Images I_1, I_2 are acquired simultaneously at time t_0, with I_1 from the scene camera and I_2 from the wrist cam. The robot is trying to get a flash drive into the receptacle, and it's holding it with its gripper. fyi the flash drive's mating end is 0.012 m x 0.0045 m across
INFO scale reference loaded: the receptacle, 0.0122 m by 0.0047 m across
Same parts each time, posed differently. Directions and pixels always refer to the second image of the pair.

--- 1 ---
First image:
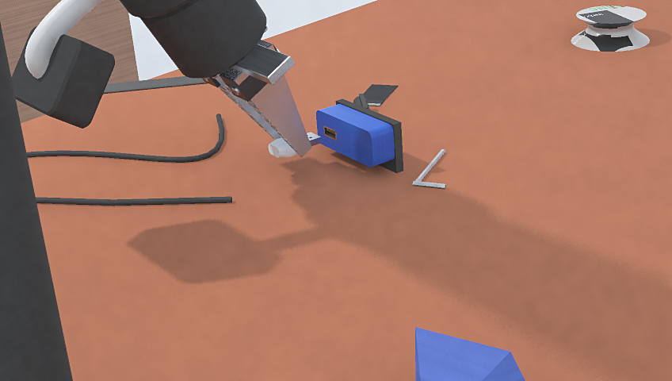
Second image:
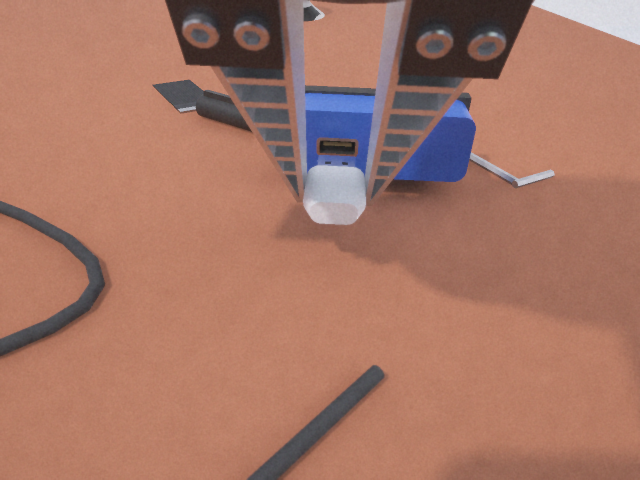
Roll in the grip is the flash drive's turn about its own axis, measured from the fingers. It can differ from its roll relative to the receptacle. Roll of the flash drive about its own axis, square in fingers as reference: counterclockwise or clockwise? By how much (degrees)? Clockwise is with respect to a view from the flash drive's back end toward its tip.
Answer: 0 degrees

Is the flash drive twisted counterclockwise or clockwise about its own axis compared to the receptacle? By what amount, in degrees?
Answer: 0 degrees

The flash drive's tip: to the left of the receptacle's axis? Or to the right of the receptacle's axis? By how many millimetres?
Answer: 0.0 mm

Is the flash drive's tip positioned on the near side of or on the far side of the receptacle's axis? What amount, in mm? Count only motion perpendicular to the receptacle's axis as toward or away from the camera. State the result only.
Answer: 0.0 mm

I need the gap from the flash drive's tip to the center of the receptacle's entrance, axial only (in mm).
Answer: 11.0

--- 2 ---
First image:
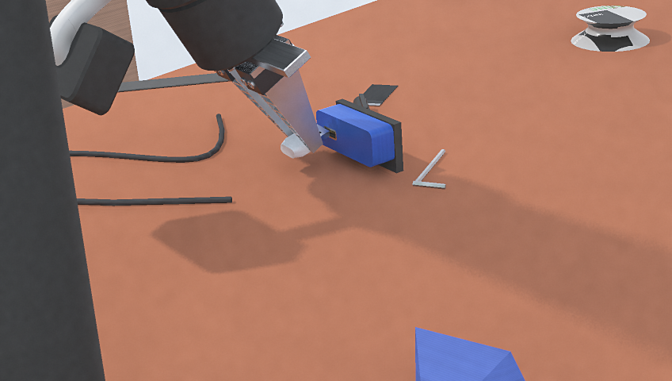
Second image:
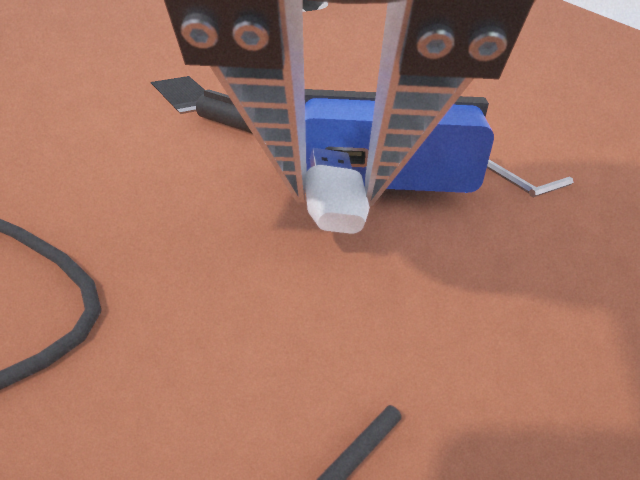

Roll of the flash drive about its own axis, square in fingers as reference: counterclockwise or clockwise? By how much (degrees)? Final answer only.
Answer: 13 degrees clockwise

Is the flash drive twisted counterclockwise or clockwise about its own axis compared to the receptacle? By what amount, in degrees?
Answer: 12 degrees clockwise

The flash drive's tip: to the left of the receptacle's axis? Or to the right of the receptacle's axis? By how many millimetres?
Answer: 5.6 mm left

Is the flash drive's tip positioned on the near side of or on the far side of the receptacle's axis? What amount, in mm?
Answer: 0.9 mm to the near side

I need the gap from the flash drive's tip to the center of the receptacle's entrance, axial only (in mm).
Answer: 1.4

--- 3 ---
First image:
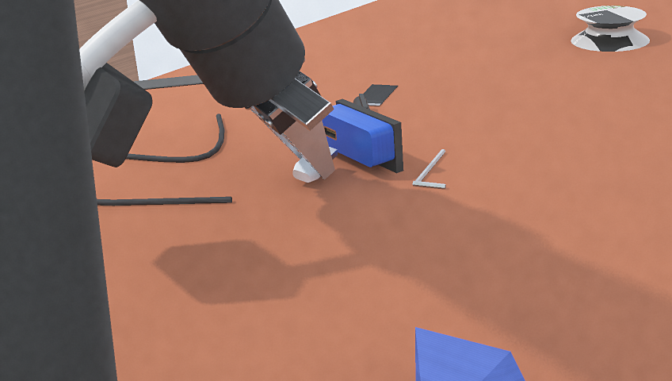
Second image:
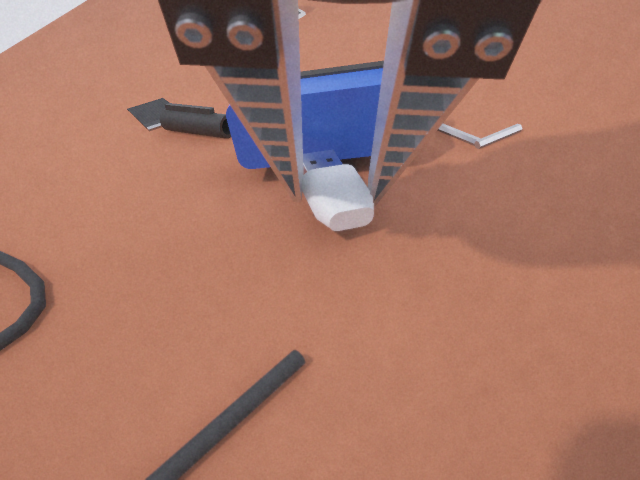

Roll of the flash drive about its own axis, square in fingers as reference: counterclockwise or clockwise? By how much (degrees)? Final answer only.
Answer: 2 degrees clockwise

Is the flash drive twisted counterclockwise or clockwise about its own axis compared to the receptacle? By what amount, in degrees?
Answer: 10 degrees clockwise

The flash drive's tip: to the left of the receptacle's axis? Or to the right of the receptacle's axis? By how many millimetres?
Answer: 13.9 mm right

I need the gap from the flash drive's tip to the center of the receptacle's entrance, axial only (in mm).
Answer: 9.6
